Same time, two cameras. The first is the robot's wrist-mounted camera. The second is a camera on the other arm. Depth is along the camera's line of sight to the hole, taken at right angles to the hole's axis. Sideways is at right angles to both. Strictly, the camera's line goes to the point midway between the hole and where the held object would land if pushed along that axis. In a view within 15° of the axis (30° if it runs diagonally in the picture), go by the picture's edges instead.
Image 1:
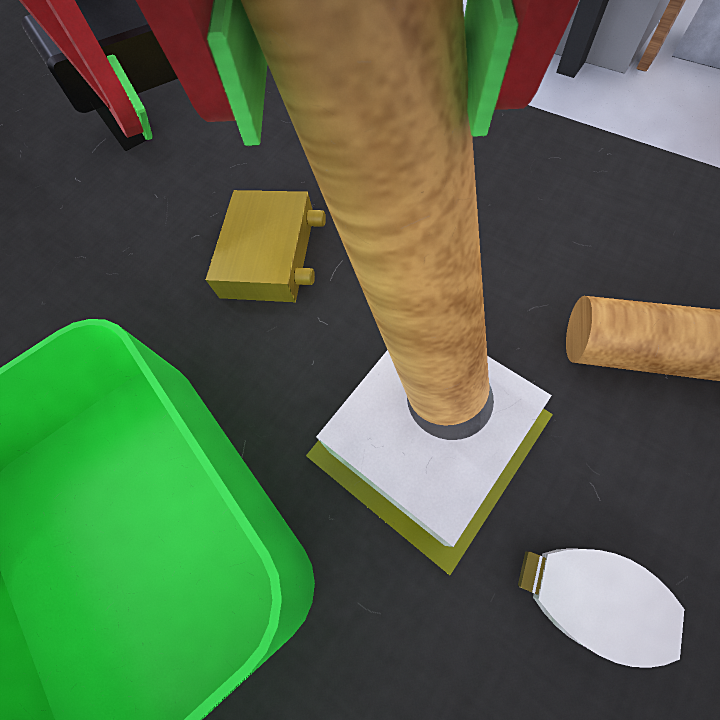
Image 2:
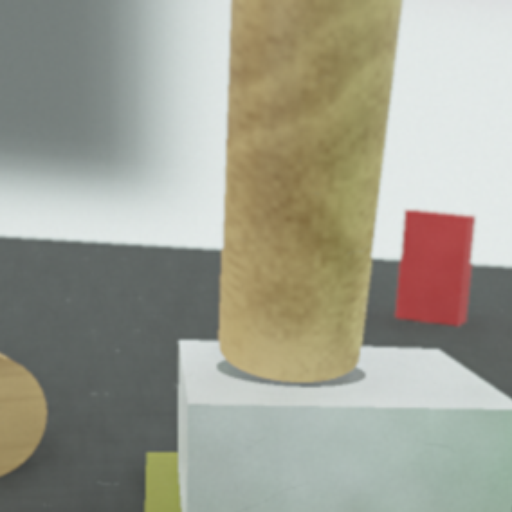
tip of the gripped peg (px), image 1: (447, 387)
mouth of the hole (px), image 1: (449, 397)
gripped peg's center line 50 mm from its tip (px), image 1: (423, 289)
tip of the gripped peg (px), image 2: (290, 349)
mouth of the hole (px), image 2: (292, 369)
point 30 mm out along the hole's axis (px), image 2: (299, 215)
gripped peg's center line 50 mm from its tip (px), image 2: (311, 79)
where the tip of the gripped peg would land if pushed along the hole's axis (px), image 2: (289, 372)
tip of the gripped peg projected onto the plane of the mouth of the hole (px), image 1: (446, 392)

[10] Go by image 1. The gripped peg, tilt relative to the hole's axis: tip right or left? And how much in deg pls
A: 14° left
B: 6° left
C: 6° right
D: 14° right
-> D

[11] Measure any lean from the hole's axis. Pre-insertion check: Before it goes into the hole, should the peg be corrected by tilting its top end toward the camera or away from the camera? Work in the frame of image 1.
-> Its top end should be tilted 5° toward the camera.

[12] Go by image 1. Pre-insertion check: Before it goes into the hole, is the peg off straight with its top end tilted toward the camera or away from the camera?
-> Its top end is tilted 5° away from the camera.

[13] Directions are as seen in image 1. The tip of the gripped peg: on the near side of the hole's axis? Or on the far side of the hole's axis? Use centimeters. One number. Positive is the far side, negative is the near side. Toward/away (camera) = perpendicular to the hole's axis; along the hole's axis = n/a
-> 0.1

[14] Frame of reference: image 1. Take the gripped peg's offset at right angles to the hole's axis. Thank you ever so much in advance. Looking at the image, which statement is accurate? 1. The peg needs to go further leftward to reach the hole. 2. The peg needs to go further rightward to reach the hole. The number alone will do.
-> 2

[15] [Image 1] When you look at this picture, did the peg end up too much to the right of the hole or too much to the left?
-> left
